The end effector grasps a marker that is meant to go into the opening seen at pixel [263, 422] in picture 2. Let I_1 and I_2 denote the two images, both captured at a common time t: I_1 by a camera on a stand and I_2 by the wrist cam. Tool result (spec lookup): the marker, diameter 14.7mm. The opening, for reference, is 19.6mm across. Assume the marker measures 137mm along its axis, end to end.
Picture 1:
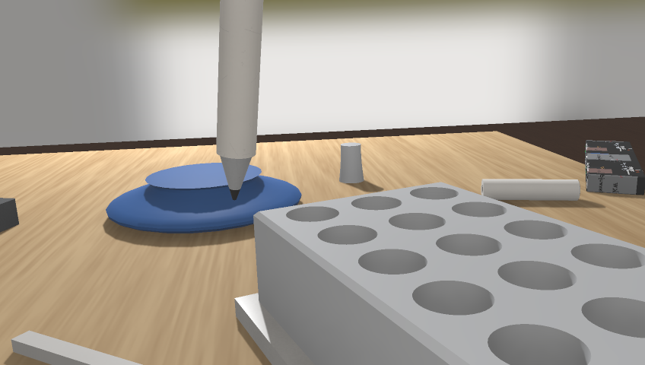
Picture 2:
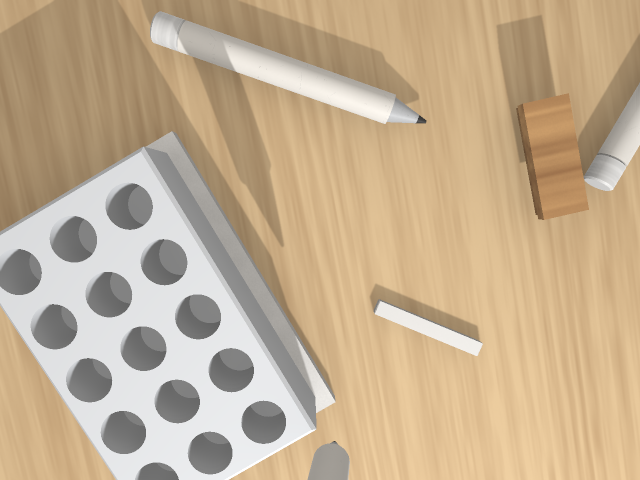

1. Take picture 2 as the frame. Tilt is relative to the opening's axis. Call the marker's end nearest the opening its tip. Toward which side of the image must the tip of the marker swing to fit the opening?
Left
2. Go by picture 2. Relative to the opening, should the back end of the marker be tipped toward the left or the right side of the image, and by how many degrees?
Toward the right side, 7 degrees
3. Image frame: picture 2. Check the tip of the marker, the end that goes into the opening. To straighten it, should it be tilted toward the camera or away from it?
Toward the camera
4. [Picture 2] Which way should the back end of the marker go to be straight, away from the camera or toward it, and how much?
Away from the camera, 5 degrees.
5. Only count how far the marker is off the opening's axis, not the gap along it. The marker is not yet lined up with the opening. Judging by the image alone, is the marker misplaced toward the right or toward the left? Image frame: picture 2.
Toward the right
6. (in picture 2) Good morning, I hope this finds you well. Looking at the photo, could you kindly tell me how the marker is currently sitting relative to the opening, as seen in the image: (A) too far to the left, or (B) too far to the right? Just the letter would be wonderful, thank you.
B
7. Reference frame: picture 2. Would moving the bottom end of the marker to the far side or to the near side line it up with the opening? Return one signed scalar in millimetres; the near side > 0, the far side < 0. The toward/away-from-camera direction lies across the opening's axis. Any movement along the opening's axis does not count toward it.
6.6
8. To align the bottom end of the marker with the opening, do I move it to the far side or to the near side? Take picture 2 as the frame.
Near side
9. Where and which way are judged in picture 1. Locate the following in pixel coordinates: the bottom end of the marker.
[234, 199]
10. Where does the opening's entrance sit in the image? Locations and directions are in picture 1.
[312, 213]
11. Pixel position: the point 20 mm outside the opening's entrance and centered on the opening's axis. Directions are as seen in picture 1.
[310, 160]
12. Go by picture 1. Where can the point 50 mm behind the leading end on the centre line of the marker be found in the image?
[239, 68]
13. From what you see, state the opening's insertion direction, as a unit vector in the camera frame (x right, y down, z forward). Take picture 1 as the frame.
[0.03, 0.97, 0.24]
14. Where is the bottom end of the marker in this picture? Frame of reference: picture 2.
[334, 442]
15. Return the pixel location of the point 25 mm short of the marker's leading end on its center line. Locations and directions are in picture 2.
[330, 469]
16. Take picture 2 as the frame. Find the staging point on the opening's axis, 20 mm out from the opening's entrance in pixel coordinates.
[259, 445]
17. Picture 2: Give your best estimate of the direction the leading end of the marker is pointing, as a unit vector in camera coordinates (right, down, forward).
[0.10, -0.01, 0.99]
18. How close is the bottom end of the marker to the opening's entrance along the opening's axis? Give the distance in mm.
3.6 mm
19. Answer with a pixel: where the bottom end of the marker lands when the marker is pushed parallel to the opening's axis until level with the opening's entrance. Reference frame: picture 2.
[334, 438]
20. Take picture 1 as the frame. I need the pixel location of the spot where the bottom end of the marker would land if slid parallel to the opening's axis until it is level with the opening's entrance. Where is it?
[235, 208]
